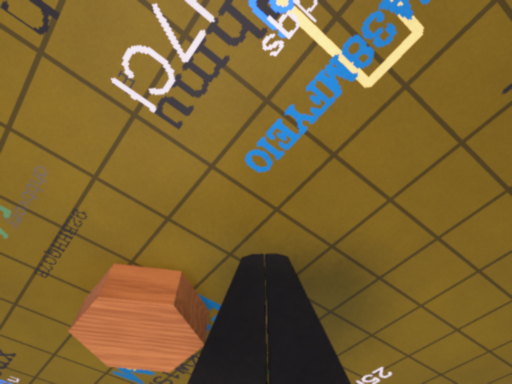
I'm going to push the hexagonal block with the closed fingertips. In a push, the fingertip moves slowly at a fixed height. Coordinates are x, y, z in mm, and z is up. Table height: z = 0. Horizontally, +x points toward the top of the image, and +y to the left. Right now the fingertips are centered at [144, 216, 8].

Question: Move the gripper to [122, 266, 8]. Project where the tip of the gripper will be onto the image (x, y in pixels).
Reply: [127, 301]

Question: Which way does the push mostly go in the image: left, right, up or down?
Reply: left

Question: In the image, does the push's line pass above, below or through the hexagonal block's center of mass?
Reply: Above it

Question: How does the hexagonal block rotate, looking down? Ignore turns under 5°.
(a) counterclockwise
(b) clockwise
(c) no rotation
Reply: a

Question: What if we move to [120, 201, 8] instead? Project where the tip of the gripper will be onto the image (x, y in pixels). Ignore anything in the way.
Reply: [304, 305]

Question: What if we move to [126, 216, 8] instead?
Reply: [264, 293]
